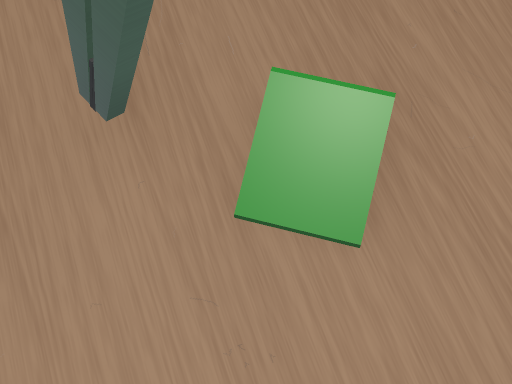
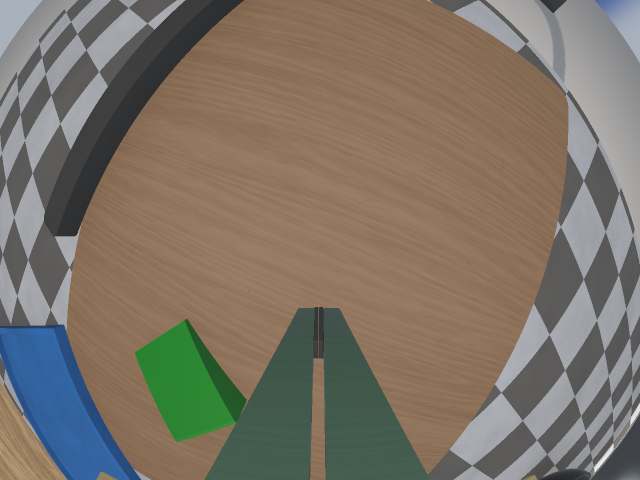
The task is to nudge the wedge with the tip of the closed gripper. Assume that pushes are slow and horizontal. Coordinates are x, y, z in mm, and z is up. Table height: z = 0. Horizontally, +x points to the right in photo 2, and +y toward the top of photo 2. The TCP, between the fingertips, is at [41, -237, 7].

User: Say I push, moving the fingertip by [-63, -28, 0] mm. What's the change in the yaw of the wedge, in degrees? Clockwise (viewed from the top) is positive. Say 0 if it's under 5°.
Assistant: -23

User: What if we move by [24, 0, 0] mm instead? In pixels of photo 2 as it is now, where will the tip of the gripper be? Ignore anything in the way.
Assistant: [374, 313]

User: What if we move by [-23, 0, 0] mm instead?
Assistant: [266, 313]

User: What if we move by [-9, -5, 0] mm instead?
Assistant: [296, 325]
